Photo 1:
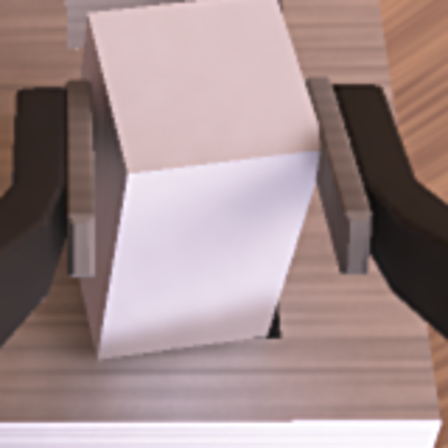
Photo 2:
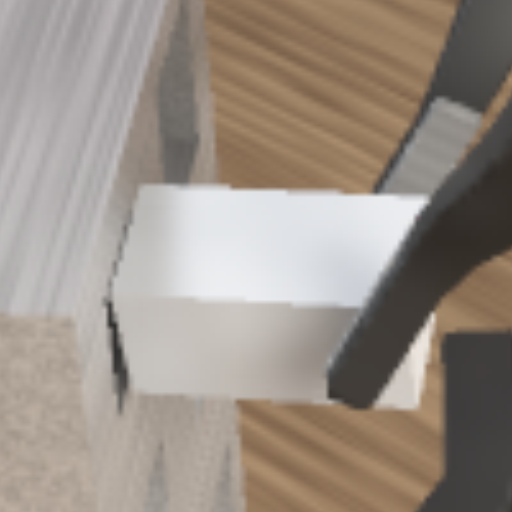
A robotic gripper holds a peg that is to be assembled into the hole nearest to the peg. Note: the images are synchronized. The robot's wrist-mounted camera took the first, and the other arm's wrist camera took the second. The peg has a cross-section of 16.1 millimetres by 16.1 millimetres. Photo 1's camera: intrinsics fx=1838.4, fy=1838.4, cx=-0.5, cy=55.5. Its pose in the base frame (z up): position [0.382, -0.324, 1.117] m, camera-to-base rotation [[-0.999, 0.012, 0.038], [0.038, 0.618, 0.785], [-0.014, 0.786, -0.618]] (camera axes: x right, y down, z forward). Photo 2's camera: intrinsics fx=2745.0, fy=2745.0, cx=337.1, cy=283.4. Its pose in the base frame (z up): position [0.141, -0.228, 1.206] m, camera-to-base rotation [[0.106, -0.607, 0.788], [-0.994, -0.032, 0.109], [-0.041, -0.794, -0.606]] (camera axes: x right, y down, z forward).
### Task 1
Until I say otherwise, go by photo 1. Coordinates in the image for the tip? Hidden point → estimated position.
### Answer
(163, 272)
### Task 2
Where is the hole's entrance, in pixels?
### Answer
(188, 264)
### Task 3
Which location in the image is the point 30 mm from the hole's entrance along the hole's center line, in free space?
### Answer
(204, 73)
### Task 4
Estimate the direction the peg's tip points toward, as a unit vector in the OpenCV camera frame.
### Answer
[-0.03, 0.59, 0.80]
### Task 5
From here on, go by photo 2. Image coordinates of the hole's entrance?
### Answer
(125, 313)
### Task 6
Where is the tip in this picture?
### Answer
(137, 288)
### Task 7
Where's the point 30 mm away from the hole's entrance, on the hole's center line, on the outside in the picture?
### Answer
(400, 322)
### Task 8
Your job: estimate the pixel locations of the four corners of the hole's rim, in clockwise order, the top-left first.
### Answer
(131, 208), (143, 325), (119, 419), (105, 299)
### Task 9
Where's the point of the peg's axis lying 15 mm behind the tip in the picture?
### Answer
(271, 295)
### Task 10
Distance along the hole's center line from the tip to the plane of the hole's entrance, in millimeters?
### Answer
1 mm
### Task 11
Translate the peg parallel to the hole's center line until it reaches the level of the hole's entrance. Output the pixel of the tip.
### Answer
(127, 288)
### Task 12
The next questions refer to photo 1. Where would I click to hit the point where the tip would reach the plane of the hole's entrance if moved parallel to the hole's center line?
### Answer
(163, 278)
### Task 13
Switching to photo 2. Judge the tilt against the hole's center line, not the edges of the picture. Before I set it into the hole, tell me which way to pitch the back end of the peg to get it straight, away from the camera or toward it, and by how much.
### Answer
Away from the camera by 4°
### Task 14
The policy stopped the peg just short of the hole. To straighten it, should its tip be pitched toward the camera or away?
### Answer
Its tip should be pitched toward the camera.
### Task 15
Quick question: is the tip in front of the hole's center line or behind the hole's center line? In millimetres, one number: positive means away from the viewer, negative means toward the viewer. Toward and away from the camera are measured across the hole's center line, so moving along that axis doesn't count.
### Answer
1
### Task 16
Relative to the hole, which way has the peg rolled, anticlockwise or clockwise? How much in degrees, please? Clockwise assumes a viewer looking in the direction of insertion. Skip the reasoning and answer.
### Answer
Anticlockwise, 10°
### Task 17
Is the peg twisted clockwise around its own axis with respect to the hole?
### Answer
No
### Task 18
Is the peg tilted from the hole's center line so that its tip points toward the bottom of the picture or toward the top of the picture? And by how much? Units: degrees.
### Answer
Up, 1°
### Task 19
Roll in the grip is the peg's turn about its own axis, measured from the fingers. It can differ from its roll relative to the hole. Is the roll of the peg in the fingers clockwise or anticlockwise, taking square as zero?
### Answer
Anticlockwise
